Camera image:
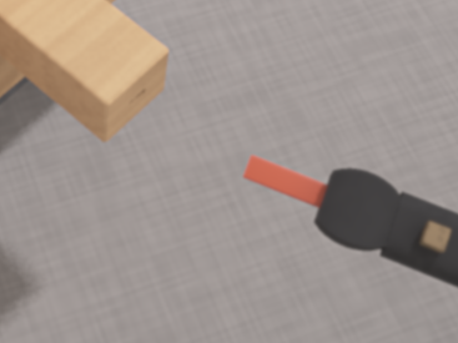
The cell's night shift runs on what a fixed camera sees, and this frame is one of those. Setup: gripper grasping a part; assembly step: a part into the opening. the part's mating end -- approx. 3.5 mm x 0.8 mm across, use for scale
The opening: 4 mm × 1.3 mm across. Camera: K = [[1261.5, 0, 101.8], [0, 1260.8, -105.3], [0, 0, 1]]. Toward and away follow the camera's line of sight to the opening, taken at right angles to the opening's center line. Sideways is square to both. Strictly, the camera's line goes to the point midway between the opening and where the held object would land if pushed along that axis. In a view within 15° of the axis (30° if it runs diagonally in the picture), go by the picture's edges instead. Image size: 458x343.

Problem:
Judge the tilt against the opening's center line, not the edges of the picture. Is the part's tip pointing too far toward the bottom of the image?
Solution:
Yes

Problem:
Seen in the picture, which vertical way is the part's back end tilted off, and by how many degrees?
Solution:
Up, 17°

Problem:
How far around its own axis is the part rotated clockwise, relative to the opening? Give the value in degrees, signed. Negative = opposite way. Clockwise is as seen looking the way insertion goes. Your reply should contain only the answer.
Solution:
-23

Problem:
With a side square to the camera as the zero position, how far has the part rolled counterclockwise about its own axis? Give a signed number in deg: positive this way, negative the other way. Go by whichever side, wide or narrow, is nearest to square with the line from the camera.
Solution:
-7

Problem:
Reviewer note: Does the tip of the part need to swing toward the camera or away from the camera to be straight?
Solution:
The tip needs to swing 11° away from the camera.

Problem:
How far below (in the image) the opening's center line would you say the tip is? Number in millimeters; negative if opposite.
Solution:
-2.3

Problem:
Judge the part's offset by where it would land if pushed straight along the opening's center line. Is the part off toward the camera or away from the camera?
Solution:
toward the camera

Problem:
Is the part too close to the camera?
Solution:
Yes.
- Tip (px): x=247, y=166
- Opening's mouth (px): x=137, y=97
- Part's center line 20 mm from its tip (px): x=382, y=220
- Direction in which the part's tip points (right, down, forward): [-0.92, -0.33, 0.21]
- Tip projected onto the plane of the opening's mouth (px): x=128, y=70
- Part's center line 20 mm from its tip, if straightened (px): x=361, y=258
